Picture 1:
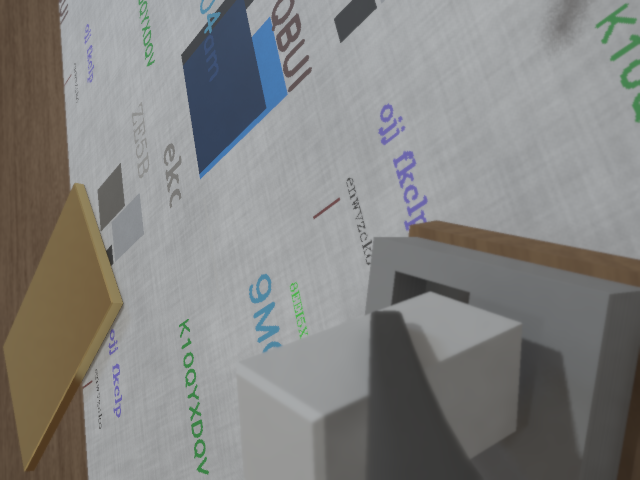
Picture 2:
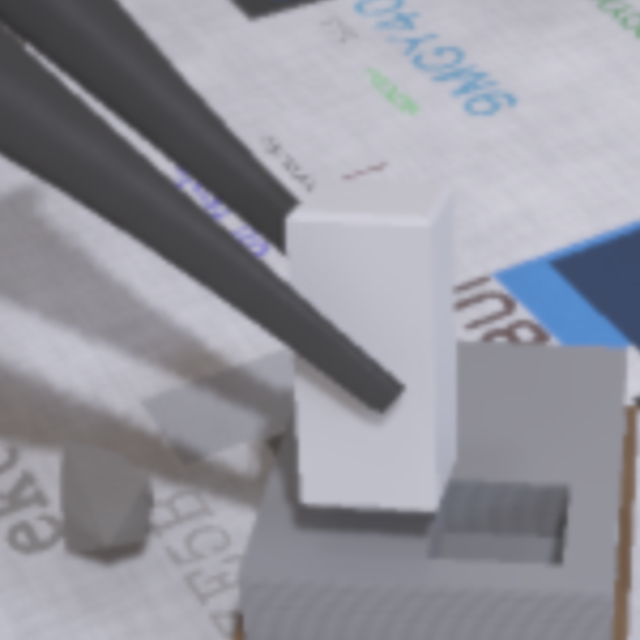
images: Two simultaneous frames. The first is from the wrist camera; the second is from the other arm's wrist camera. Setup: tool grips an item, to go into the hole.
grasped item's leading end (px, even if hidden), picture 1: [475, 356]
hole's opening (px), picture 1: [424, 329]
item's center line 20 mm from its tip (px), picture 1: [406, 389]
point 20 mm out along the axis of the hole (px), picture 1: [361, 337]
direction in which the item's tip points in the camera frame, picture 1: [0.77, -0.20, 0.60]
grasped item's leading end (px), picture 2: [381, 484]
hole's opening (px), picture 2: [500, 520]
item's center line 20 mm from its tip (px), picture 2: [378, 374]
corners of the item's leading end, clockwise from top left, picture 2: [335, 457], [449, 463], [431, 512], [310, 506]
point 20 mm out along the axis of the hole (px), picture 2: [499, 424]
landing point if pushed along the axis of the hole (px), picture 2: [384, 517]
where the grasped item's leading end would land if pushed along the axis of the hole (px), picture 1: [496, 352]
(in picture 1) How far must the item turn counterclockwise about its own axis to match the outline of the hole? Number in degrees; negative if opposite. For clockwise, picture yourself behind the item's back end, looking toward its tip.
2
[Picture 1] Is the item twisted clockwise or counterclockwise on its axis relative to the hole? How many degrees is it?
clockwise, 2°
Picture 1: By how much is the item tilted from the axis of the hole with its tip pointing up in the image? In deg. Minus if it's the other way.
11
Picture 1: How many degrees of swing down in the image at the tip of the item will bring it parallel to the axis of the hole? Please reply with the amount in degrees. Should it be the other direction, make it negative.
11
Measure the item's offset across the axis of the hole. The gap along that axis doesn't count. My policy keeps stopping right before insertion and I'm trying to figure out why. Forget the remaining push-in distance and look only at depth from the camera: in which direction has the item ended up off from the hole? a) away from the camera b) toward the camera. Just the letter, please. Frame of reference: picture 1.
b
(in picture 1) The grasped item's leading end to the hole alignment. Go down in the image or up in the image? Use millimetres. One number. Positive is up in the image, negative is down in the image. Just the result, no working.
7.5
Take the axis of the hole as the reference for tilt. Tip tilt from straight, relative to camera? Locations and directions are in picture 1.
4° toward the camera.
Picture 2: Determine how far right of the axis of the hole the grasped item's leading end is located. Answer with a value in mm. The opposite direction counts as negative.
-20.1
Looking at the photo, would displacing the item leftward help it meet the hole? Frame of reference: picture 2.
No
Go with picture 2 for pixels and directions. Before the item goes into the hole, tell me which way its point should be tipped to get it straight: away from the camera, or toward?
Away
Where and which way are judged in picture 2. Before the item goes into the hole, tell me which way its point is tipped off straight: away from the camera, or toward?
Toward
